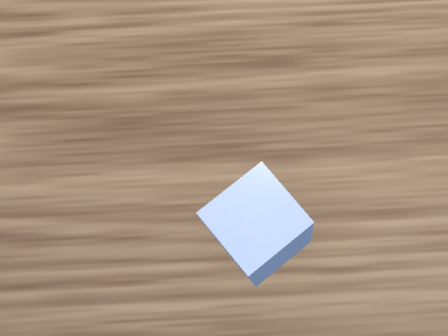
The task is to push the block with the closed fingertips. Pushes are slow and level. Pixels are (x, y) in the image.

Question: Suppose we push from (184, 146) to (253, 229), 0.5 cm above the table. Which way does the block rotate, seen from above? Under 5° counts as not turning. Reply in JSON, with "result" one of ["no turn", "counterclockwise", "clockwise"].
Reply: {"result": "no turn"}
